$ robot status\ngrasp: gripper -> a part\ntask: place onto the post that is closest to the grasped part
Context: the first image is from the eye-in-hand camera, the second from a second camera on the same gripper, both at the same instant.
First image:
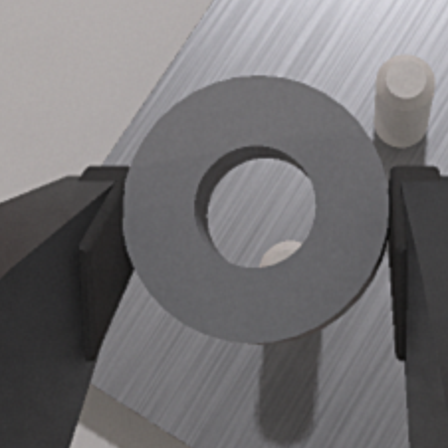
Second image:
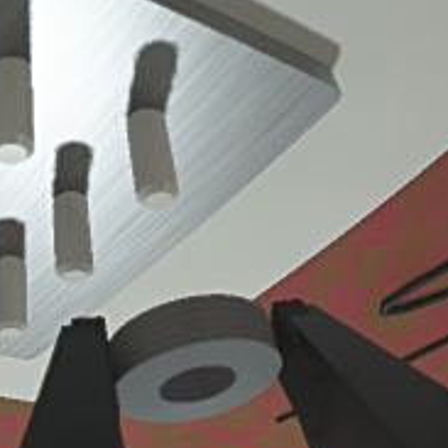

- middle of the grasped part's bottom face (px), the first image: (264, 215)
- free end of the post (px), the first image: (289, 270)
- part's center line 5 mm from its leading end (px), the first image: (259, 210)
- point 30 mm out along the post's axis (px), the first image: (277, 225)
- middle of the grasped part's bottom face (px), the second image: (187, 341)
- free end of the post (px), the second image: (158, 201)
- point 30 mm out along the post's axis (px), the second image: (179, 333)
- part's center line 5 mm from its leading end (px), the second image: (193, 364)
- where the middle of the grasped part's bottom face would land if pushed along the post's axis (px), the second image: (165, 203)
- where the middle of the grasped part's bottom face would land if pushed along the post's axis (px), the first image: (279, 263)

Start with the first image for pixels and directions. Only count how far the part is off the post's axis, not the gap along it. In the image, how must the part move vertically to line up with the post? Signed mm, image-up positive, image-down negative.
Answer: -0.9 mm

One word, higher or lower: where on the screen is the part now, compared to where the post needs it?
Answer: higher

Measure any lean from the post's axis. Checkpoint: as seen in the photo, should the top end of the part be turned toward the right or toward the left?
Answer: right

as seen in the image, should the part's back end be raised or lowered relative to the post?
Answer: it should be raised.

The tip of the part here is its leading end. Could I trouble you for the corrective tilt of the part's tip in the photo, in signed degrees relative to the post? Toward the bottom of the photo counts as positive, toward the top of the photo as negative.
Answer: +6°

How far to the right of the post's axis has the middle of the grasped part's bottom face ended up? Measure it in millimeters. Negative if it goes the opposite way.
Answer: -1.5

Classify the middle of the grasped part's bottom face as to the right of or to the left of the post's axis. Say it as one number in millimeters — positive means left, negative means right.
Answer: +1.5

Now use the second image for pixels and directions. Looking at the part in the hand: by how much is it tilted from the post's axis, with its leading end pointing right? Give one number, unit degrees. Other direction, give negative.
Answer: -4

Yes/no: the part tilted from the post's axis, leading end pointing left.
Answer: yes
